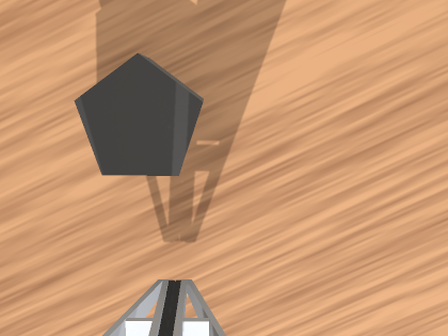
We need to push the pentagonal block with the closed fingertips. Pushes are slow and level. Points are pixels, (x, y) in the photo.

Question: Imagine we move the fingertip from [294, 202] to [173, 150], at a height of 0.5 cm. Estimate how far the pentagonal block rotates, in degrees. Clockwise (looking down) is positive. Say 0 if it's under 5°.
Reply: 26
